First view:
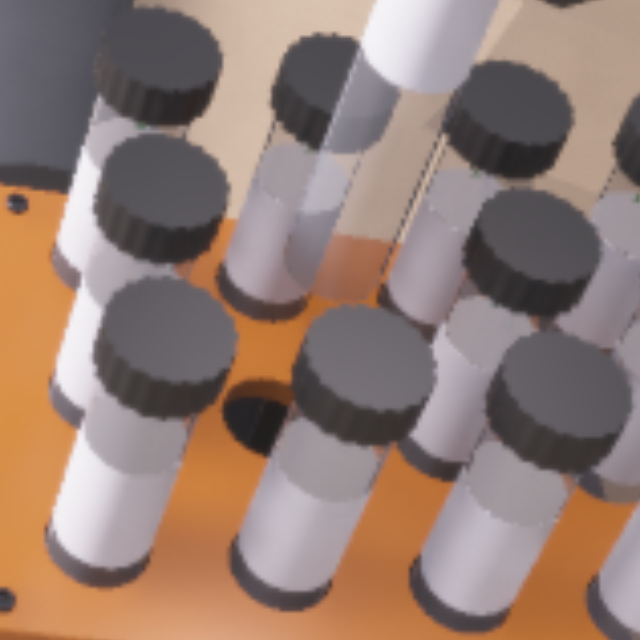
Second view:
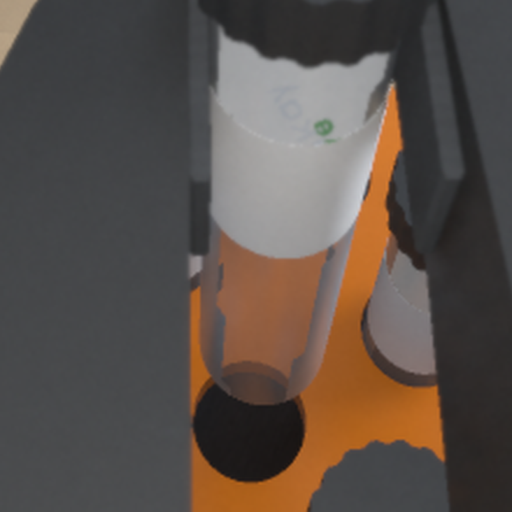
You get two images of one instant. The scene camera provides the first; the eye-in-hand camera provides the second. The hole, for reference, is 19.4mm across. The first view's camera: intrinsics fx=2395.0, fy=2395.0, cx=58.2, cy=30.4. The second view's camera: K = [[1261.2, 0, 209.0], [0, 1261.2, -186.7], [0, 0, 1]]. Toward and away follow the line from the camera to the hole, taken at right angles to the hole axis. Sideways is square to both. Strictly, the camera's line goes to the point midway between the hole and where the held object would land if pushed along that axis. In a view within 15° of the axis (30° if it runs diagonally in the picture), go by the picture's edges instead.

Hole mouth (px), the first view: (271, 418)
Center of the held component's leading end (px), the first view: (331, 267)
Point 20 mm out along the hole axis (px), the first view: (298, 350)
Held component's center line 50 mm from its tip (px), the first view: (411, 66)
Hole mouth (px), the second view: (249, 420)
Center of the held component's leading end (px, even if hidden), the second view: (261, 341)
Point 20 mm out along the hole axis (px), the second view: (253, 382)
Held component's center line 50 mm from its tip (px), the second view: (281, 190)
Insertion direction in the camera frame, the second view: [-0.01, 0.66, 0.75]
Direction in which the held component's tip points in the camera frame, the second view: [-0.01, 0.66, 0.75]
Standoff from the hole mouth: 42.3 mm
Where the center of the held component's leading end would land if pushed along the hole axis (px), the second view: (250, 427)
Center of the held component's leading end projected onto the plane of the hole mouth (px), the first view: (272, 413)
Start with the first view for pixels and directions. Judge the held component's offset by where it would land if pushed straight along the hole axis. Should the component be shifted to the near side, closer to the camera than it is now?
Yes
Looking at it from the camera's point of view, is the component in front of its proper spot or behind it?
behind
